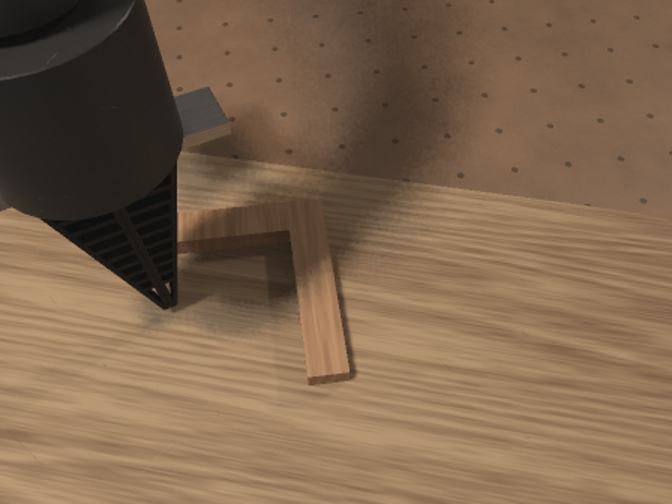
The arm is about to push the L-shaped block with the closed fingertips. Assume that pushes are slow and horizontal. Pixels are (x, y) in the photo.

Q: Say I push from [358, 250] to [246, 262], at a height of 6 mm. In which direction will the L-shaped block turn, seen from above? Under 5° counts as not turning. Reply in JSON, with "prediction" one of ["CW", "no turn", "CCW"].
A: {"prediction": "no turn"}

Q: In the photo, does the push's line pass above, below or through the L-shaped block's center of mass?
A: Through it

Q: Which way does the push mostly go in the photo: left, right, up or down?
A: left
